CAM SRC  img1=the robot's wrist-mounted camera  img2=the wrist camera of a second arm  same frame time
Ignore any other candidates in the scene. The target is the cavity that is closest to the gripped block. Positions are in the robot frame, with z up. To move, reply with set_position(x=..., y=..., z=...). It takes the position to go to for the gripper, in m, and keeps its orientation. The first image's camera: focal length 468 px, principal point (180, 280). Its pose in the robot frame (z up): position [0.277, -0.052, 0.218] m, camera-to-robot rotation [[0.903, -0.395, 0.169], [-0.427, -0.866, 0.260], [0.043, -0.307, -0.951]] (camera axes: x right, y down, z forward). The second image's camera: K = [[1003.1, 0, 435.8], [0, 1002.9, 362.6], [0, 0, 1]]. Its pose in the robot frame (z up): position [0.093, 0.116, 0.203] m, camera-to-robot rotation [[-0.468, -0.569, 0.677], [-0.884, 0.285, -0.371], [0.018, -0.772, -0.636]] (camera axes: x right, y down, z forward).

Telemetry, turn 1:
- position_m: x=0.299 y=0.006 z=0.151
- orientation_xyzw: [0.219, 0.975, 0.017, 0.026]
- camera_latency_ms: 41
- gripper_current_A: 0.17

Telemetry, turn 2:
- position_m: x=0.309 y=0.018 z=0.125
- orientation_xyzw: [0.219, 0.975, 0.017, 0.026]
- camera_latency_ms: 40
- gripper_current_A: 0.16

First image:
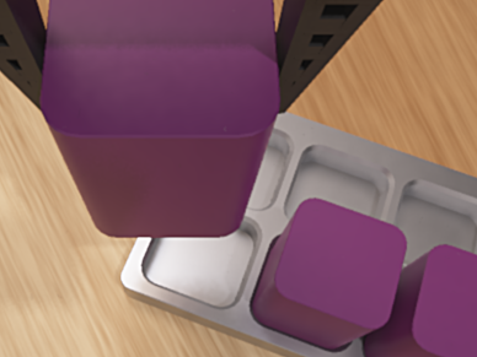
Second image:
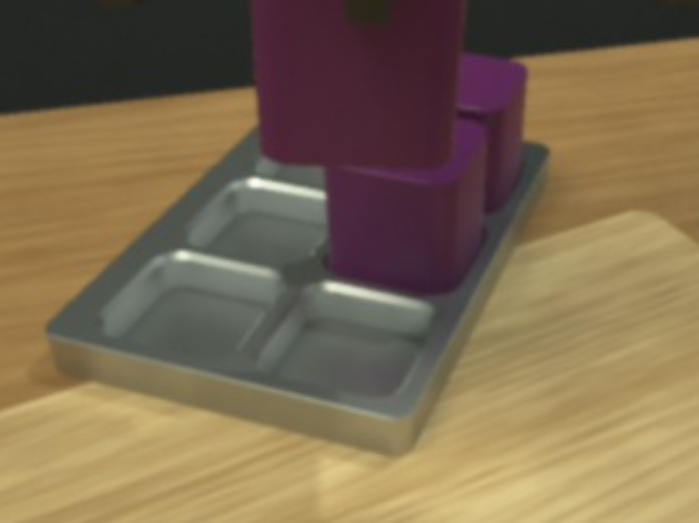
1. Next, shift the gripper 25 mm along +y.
set_position(x=0.309, y=0.043, z=0.125)
